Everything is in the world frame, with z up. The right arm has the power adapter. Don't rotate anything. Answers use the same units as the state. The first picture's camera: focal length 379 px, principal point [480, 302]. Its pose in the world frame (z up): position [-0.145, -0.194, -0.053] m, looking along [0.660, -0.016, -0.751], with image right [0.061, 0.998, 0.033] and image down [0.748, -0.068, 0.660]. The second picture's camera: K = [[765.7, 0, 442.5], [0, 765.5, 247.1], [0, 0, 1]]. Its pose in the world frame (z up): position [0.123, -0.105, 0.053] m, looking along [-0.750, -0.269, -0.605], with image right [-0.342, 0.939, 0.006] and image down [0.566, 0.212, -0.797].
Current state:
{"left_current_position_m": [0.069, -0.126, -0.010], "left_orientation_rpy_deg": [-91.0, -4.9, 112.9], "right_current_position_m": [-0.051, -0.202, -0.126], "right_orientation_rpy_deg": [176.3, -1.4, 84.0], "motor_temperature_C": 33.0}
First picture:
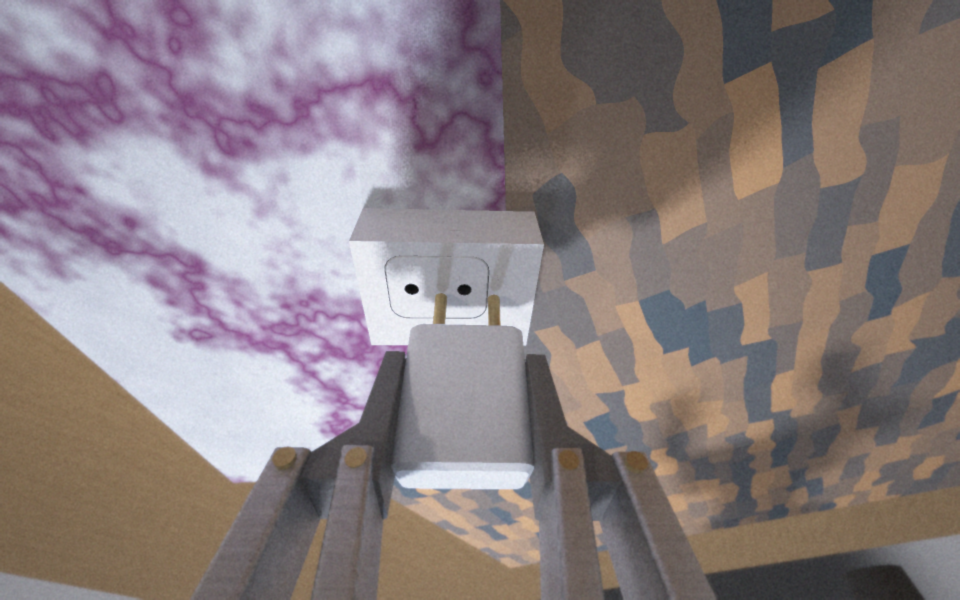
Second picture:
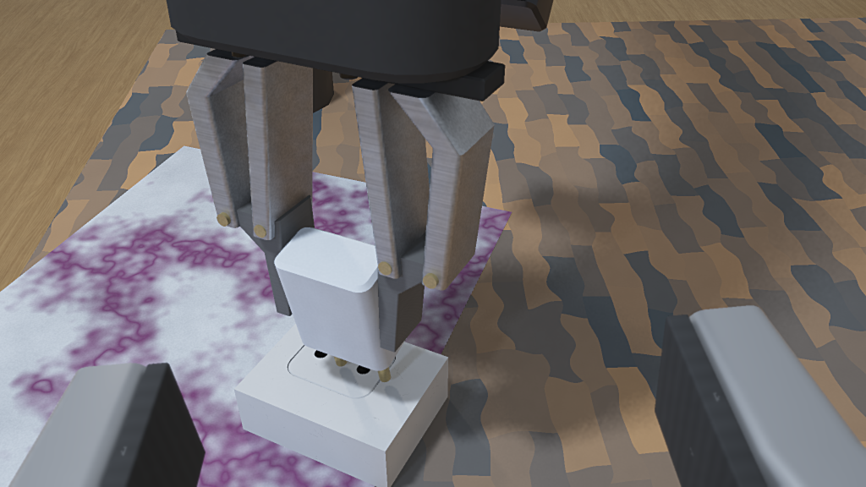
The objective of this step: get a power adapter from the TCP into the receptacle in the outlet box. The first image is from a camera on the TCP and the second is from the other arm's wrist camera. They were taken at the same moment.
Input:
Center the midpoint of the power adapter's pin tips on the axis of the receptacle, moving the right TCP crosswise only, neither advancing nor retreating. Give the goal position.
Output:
[-0.054, -0.212, -0.126]

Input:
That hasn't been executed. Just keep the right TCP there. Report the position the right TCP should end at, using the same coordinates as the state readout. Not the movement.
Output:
[-0.051, -0.202, -0.126]

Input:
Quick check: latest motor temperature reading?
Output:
33.0 C
